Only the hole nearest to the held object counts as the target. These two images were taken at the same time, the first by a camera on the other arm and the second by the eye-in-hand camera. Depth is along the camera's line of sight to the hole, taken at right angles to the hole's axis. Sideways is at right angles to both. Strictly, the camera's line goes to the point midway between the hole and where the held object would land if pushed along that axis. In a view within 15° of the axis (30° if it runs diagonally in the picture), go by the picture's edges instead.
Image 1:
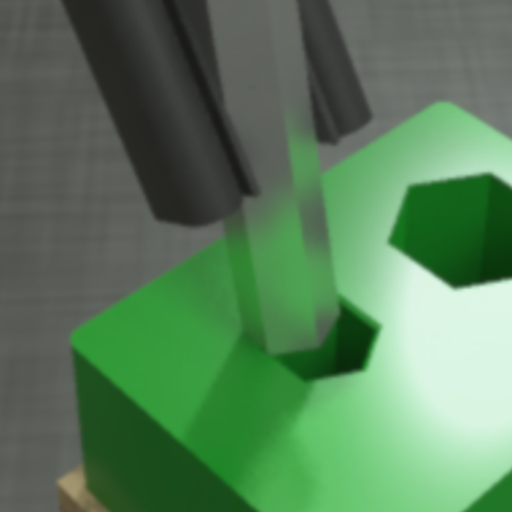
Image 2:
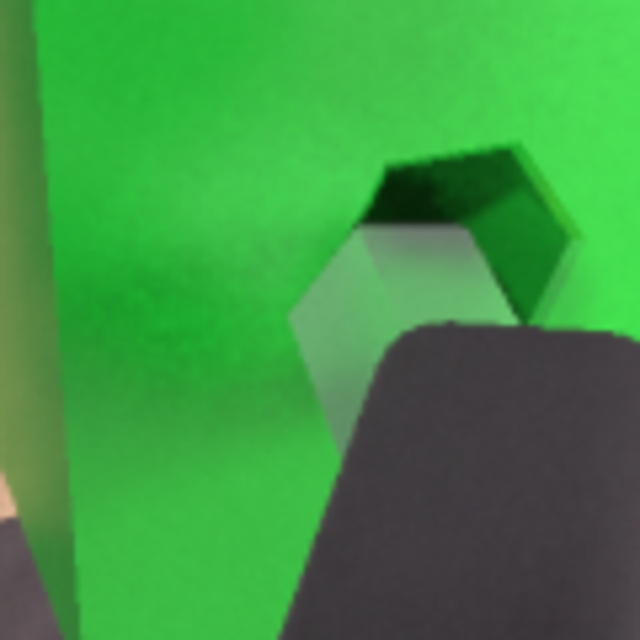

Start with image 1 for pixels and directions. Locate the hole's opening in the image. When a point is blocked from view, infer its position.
(321, 336)
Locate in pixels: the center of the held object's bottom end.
(291, 322)
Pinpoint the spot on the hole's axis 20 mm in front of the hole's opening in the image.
(324, 232)
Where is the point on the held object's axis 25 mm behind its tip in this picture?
(269, 189)
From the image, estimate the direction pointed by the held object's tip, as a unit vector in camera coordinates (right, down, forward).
[0.08, 0.84, 0.54]
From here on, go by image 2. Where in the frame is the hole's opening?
(456, 265)
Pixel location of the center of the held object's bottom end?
(396, 311)
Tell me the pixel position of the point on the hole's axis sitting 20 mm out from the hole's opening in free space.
(577, 405)
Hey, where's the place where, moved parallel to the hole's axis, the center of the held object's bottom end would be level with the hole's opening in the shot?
(392, 305)
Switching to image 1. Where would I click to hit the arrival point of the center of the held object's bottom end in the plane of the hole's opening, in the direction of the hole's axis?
(291, 326)
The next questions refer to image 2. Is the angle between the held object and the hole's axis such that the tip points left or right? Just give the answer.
Right
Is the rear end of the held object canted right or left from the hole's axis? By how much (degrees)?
7 degrees left
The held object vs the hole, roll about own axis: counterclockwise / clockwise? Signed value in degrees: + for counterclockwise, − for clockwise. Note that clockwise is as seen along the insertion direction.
-9
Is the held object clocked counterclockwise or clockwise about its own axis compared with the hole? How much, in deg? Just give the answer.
9 degrees clockwise
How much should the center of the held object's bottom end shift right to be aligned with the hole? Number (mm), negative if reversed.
+4.7
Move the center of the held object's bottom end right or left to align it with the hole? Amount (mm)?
4.7 mm right
